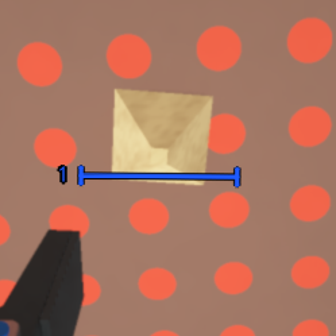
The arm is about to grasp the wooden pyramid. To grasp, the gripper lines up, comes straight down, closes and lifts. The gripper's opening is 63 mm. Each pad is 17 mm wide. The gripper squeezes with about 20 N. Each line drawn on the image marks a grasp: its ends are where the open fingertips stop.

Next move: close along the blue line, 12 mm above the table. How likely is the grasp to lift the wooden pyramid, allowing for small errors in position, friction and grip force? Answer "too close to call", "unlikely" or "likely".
unlikely
